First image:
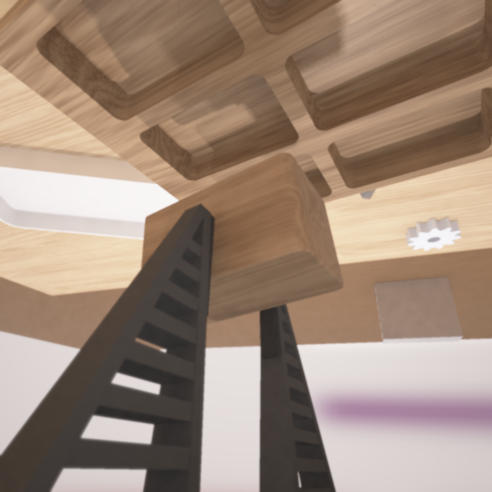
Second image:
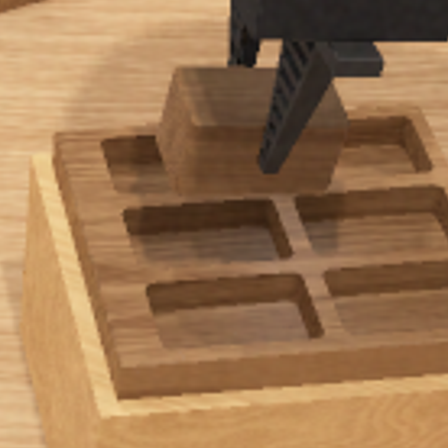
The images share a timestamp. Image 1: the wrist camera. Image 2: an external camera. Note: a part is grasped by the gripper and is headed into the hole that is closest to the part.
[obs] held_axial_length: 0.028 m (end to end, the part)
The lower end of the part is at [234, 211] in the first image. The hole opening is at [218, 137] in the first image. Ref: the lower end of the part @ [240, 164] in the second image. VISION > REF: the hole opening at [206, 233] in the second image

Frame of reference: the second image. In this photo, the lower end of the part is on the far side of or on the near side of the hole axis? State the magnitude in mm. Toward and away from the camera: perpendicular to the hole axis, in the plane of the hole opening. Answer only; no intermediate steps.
1 mm to the near side
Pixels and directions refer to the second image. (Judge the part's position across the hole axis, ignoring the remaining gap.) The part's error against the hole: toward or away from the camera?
Toward
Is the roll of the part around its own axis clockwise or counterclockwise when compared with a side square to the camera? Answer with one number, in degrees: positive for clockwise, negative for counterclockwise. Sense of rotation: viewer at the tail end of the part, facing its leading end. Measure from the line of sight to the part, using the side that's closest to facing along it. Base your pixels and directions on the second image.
-24
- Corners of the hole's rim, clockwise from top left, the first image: [135, 135], [260, 70], [302, 140], [190, 182]
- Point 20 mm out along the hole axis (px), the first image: [214, 183]
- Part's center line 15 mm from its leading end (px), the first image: [238, 254]
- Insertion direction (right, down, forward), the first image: [0.03, -0.89, 0.45]
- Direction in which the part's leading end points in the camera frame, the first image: [-0.08, -0.87, 0.49]
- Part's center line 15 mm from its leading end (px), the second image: [251, 128]
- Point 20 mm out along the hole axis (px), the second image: [213, 186]
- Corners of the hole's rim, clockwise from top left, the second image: [120, 208], [272, 196], [295, 258], [139, 270]
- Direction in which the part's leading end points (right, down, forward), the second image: [-0.08, 0.72, 0.69]
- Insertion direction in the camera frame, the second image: [0.04, 0.73, 0.69]
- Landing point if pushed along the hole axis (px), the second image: [229, 238]
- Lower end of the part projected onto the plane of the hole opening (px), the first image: [239, 137]
